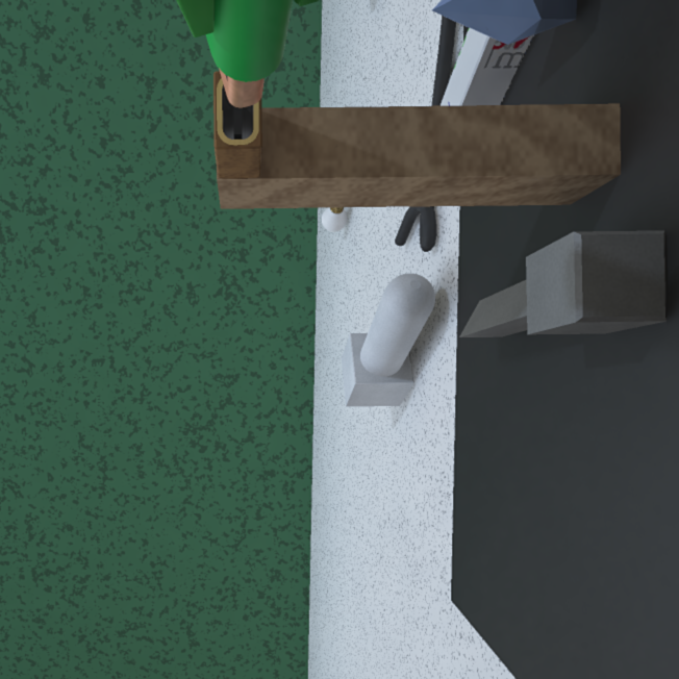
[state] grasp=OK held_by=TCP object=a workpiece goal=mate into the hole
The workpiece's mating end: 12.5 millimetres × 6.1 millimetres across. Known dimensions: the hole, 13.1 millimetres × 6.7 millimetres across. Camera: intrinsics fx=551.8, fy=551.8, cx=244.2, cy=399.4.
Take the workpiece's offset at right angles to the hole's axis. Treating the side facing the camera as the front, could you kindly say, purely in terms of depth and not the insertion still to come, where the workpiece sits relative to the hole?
In front of it

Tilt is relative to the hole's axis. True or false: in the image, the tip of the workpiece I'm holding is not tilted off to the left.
False

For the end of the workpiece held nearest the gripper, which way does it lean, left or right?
right

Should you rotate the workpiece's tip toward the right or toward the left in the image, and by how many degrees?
Toward the right, 2°

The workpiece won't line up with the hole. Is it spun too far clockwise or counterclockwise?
It's spun 16° too far counterclockwise.

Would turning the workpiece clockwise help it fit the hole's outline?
Yes.

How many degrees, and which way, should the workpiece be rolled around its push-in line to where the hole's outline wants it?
16° clockwise.
